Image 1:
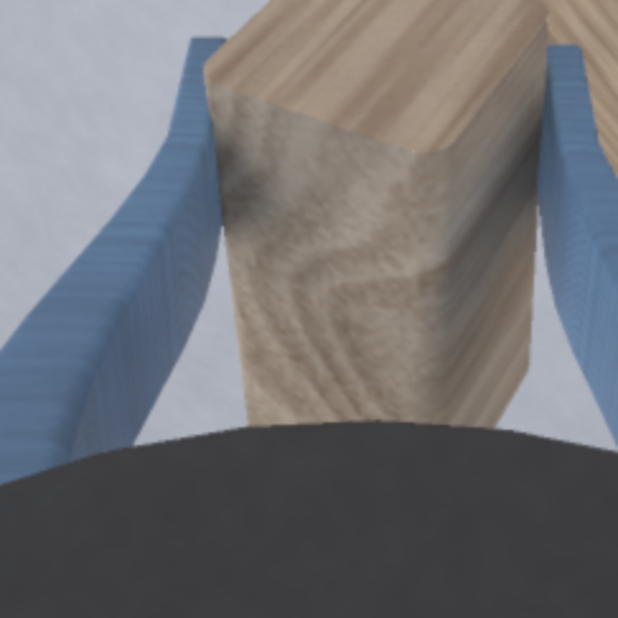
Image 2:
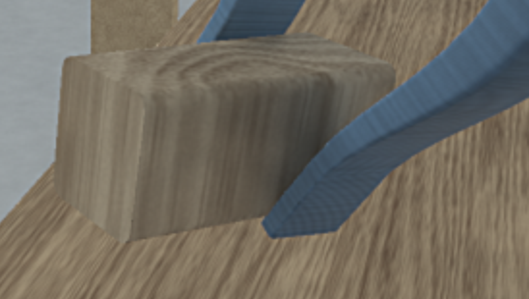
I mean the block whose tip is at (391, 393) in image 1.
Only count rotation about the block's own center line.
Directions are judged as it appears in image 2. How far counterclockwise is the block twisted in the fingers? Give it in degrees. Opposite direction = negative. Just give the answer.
28
